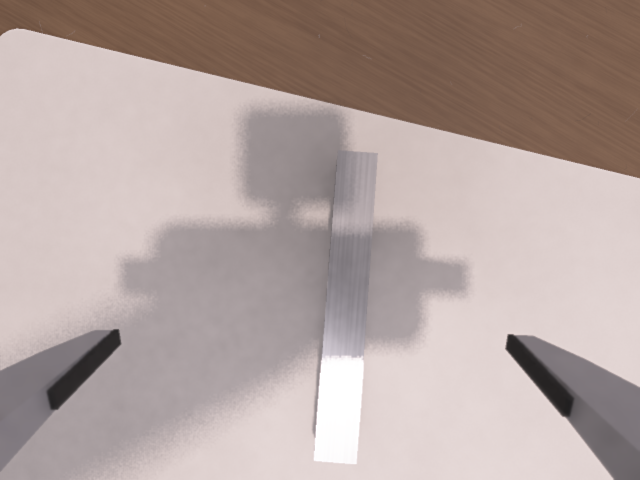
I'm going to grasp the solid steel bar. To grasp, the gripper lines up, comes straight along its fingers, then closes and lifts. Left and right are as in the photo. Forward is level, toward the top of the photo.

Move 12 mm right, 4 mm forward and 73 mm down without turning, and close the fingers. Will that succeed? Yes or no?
Yes
